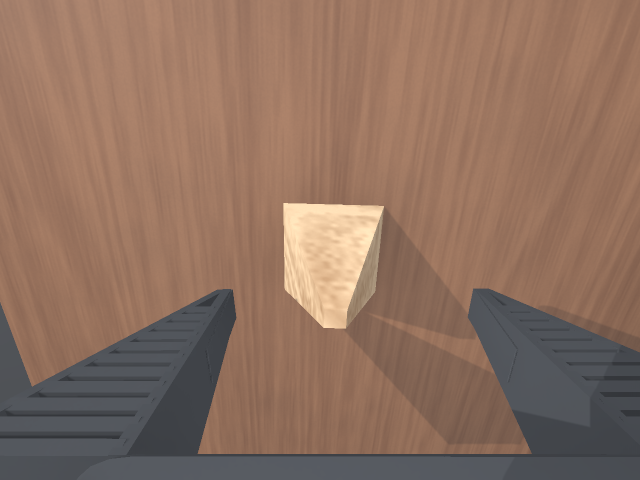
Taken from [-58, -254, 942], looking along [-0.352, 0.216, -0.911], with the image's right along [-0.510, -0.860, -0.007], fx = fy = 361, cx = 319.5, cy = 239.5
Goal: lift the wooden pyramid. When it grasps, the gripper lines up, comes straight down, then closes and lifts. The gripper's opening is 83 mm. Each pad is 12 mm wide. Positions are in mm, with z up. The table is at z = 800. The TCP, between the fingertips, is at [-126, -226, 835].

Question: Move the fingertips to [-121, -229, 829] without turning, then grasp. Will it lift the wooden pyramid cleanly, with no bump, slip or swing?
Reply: Yes
